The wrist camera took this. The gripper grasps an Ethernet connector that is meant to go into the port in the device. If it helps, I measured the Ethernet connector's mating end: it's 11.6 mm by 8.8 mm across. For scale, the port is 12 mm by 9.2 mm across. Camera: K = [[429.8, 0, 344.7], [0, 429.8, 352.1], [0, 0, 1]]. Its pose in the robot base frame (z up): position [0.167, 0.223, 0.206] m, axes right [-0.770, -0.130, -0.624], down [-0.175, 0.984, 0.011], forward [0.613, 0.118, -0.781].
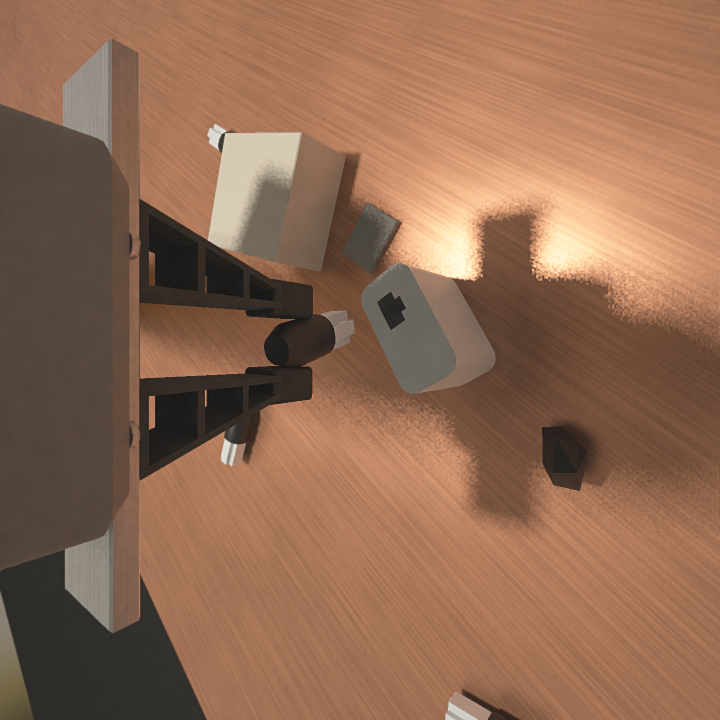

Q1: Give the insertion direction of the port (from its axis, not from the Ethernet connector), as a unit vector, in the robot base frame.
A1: [0.00, 0.00, -1.00]
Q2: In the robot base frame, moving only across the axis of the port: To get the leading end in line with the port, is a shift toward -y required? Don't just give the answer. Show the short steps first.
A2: Move toward the bottom of the picture ≈ -7.1 mm, along [-0.06, 1.00, 0.00]
Move further from the camera ≈ -14.1 mm, along [1.00, 0.06, 0.00]
y: -7.1 × 1.0 + -14.1 × 0.06 = -7.9 mm
Answer: yes
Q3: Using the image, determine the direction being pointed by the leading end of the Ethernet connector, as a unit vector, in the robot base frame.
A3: [0.18, -0.20, -0.96]
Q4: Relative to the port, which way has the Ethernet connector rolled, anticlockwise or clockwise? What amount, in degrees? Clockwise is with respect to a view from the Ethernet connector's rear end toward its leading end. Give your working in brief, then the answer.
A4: Across its leading end, its midline runs from [339, 310] to [342, 342]
Matched to the port, that would run from [332, 313] to [349, 340]
So it's rolled about 31° clockwise
Answer: 31° clockwise
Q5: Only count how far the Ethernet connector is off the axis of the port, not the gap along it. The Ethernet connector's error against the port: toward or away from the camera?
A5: Away
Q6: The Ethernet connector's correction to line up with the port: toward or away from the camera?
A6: Toward
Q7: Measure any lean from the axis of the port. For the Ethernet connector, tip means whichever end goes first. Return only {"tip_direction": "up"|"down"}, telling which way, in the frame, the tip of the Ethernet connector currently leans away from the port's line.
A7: {"tip_direction": "up"}
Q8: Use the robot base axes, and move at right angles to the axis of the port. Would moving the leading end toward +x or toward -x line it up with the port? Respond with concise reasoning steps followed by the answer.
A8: Move toward the bottom of the picture ≈ -7.1 mm, along [-0.06, 1.00, 0.00]
Move further from the camera ≈ -14.1 mm, along [1.00, 0.06, 0.00]
x: -7.1 × -0.06 + -14.1 × 1.0 = -13.7 mm
Answer: -x
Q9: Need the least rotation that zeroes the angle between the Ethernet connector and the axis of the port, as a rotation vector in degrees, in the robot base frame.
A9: [11, 10, 0]
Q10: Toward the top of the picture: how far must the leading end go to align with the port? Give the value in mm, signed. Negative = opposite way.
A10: 7.1
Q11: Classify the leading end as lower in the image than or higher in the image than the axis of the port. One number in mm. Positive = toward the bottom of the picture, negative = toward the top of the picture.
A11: 7.1
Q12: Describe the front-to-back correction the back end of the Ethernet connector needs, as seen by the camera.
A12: Leaning away from the camera
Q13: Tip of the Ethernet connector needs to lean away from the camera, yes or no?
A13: No
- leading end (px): [341, 326]
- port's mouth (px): [390, 310]
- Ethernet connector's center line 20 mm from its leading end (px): [309, 338]
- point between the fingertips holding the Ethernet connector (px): [298, 342]
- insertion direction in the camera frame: [0.62, -0.01, 0.78]
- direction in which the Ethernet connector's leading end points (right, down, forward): [0.49, -0.23, 0.84]
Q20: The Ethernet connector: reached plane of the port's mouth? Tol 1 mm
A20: no
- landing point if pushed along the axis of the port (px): [357, 327]
